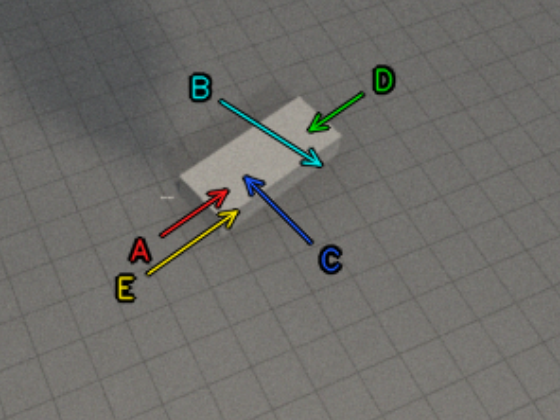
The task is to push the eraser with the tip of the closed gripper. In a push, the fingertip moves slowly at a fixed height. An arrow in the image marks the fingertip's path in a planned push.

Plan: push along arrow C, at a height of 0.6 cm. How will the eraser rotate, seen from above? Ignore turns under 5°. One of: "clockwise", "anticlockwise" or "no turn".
clockwise
